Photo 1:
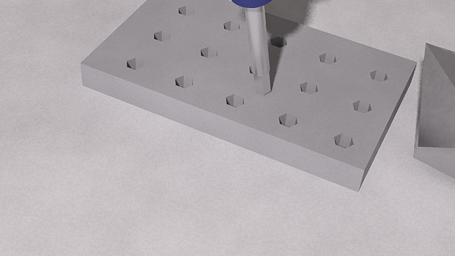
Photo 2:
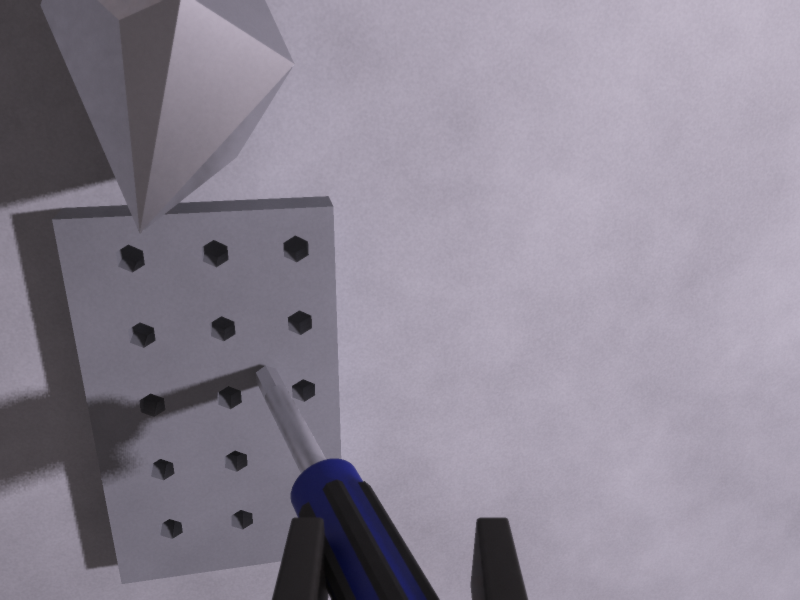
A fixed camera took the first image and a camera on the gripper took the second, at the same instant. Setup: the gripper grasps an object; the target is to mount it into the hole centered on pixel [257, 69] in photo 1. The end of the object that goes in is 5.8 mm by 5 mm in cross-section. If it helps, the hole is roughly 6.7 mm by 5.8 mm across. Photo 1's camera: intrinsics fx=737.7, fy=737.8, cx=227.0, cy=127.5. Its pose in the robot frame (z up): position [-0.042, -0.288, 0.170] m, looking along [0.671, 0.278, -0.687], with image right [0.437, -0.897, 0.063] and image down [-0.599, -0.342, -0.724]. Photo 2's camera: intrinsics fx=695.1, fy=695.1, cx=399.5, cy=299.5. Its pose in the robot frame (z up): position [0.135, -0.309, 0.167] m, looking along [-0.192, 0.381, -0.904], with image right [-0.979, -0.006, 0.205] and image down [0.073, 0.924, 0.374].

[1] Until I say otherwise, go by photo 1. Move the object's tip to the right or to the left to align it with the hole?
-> left
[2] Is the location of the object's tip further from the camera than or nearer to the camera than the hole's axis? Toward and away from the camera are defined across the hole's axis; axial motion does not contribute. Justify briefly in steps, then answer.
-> Photo 1: leading end at (262, 89), hole at (257, 69)
Photo 2: leading end at (265, 374), hole at (229, 397)
Let g be the gap along the axis, d the offset away from photo 1's camera, and s the offset to the right in photo 1
s ≈ 2.5 mm
In photo 1 it looks -6.2 mm out along the axis: 0.78 g + 0.63 d = -6.2
In photo 2 it looks 8.6 mm across the axis (right is positive): -0.9 d - 0.44 s = 8.6
Solving: g = 0.8 mm, d = -10.8 mm
So: nearer
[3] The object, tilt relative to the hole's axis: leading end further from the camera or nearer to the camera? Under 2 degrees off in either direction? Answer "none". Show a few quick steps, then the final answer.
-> Leading end at (262, 89)
30 mm back along its center line: (256, 25)
If it were straight, that would be at (272, 14)
The difference has a component of 10.7 px nearer to the camera
At about 1.9 px/mm, that's 10.7 / 1.9 = 5.6 mm
Its tail end leans asin(5.6 / 30) = 11° that way, so its leading end points further from the camera
So: further
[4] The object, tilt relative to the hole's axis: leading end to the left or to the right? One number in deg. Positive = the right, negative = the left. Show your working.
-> Leading end at (262, 89)
30 mm back along its center line: (256, 25)
If it were straight, that would be at (272, 14)
The difference has a component of 14.4 px to the left
At about 3.29 px/mm, that's 14.4 / 3.29 = 4.4 mm
Its tail end leans asin(4.4 / 30) = 8° that way, so its leading end points to the right
So: 8
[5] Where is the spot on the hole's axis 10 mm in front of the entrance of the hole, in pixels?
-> (260, 46)
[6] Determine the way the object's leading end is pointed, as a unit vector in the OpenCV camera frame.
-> [0.10, 0.59, 0.80]
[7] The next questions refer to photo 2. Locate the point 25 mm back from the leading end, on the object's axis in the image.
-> (295, 432)
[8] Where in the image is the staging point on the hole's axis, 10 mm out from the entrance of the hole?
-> (228, 418)
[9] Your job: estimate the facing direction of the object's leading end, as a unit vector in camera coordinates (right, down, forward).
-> [-0.42, -0.42, 0.81]
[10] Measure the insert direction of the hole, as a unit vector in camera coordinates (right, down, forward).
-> [-0.20, -0.37, 0.90]
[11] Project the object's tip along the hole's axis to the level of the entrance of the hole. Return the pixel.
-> (265, 373)
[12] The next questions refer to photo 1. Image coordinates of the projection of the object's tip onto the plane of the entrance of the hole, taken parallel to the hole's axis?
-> (262, 90)
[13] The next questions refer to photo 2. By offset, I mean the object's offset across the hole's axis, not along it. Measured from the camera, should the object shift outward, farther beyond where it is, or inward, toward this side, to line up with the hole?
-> Outward
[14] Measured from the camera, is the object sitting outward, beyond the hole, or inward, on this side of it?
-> Inward
